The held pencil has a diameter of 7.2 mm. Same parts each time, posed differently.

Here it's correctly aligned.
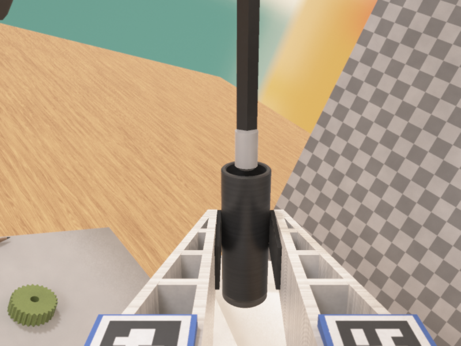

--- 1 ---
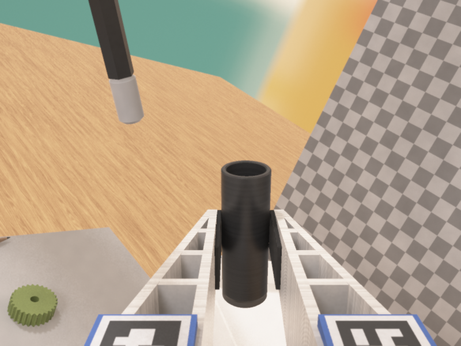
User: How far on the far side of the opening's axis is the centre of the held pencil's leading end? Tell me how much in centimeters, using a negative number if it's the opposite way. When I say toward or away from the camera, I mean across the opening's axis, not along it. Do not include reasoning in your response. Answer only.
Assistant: -0.6
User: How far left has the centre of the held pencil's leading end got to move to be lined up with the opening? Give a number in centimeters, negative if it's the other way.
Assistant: -3.4
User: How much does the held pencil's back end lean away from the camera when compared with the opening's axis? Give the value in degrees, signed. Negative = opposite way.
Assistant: -8.9
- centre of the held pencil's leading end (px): (132, 120)
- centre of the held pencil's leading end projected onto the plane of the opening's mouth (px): (137, 179)

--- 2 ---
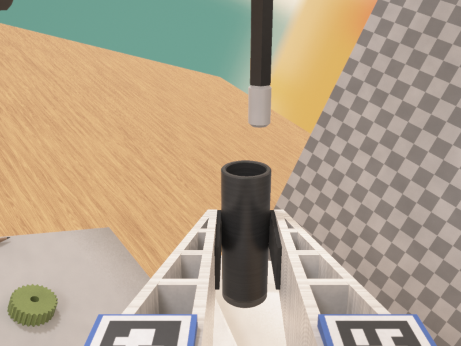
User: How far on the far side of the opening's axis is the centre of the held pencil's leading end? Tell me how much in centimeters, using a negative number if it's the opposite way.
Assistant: +0.7
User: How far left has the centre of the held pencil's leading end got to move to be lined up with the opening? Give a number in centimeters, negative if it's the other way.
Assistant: +0.4
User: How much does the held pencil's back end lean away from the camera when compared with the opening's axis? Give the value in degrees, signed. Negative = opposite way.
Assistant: 0.0
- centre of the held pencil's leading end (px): (259, 125)
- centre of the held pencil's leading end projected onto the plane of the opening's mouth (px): (258, 160)

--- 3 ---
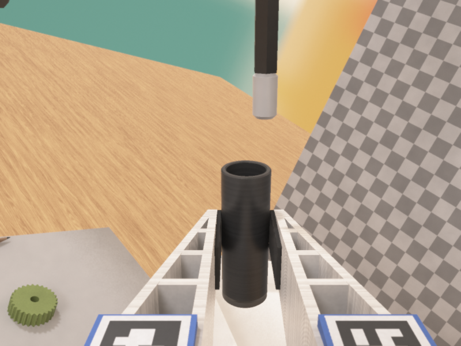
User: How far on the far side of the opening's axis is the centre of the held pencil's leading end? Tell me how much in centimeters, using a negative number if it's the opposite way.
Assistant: -0.3
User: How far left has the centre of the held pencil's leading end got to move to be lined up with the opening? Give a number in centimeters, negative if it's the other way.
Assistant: +0.5
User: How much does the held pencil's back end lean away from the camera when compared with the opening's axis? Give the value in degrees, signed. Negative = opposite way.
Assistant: +0.9
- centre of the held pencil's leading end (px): (264, 117)
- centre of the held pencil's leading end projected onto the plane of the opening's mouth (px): (263, 171)

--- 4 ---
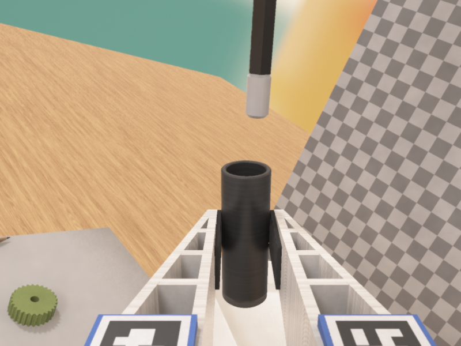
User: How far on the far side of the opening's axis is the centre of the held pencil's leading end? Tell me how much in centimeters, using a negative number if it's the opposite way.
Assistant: +0.2
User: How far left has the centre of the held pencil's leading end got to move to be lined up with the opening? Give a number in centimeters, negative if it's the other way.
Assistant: +0.3
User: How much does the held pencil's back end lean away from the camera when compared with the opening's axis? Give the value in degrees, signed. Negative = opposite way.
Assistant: -0.6
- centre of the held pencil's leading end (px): (256, 116)
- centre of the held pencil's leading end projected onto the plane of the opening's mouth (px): (255, 166)

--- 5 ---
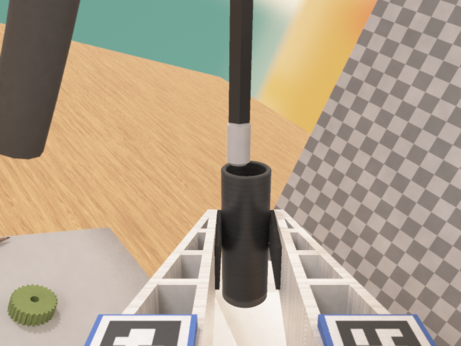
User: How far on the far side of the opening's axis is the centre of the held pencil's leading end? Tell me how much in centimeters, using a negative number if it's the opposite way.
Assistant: -0.4
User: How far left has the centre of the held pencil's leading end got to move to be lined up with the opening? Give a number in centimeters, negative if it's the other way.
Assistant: -0.2
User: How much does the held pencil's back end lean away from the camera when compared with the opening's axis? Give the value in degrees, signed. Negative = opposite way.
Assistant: +1.4
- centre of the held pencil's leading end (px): (238, 163)
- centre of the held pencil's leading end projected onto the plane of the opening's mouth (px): (238, 172)

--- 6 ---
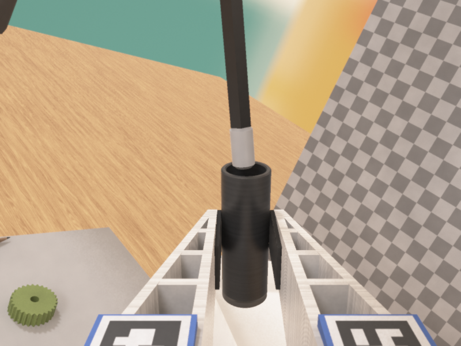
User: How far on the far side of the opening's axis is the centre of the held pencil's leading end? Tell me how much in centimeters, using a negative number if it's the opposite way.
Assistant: 0.0
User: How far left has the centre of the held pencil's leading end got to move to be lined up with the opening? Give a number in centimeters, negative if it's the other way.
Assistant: -0.1
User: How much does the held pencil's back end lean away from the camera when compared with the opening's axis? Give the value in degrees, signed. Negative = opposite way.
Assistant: +3.0
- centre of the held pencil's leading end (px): (244, 166)
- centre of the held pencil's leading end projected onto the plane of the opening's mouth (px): (243, 168)

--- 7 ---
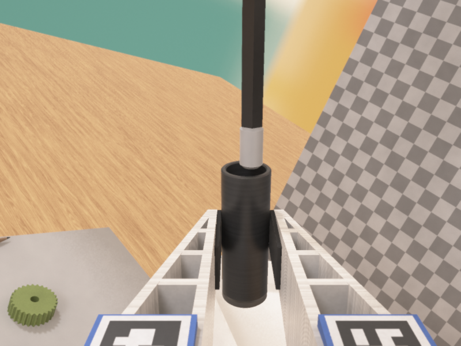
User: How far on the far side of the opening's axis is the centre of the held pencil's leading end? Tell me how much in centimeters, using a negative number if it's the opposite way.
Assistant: -0.1
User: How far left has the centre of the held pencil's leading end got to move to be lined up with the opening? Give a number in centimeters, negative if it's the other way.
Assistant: +0.2
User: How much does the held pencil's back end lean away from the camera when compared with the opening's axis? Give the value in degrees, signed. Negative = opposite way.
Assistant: 0.0
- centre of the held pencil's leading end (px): (251, 166)
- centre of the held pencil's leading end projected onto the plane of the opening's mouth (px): (250, 170)
